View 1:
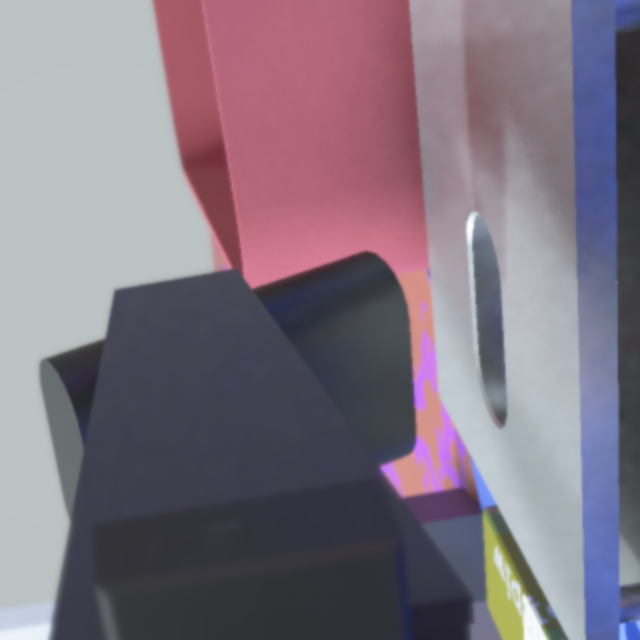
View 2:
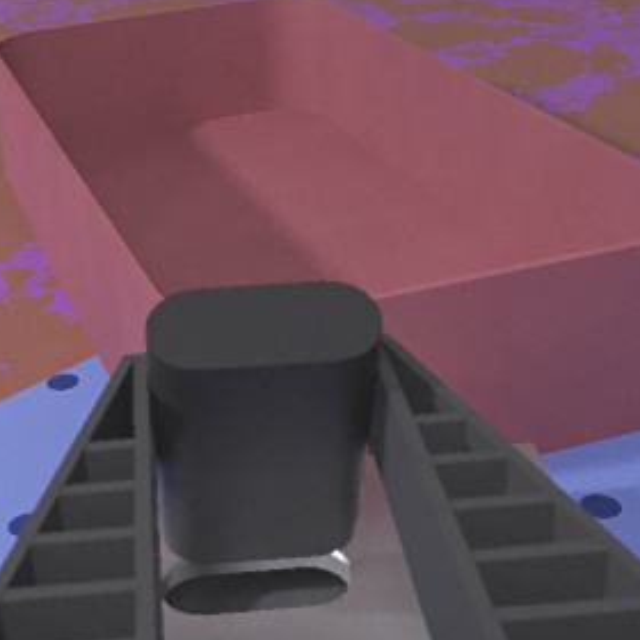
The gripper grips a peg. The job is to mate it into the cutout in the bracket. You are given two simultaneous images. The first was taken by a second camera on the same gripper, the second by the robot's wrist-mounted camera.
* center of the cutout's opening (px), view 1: (487, 322)
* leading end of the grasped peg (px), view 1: (383, 355)
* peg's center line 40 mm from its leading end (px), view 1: (134, 446)
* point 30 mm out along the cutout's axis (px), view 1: (287, 356)
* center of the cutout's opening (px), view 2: (255, 579)
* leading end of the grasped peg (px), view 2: (259, 521)
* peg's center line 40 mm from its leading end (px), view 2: (262, 366)
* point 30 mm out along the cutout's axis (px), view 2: (248, 435)
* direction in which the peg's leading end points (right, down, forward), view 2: [0.03, 0.68, 0.73]
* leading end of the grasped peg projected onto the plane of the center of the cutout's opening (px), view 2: (263, 600)
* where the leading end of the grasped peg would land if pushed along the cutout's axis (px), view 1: (498, 335)
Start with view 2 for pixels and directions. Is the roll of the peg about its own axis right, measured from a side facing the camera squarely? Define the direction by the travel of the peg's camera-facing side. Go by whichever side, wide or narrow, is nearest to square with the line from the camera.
yes
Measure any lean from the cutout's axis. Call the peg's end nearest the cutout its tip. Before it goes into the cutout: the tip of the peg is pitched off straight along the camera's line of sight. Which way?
Away from the lens
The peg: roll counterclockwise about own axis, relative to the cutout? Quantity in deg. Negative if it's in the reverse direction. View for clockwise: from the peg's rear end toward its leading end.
0
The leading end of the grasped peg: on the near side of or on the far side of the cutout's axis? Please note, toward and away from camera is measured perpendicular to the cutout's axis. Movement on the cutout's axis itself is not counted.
near side
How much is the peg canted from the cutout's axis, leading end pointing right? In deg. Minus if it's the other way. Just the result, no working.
-2
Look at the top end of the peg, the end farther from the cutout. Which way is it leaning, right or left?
Right
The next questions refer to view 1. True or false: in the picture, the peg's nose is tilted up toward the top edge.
True
